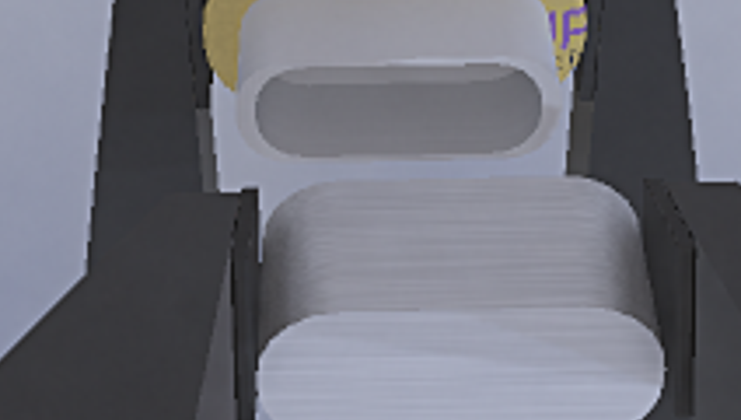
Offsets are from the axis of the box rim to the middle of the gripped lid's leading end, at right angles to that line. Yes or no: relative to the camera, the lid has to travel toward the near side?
Yes

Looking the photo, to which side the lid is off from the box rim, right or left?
Right

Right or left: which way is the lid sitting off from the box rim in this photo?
right
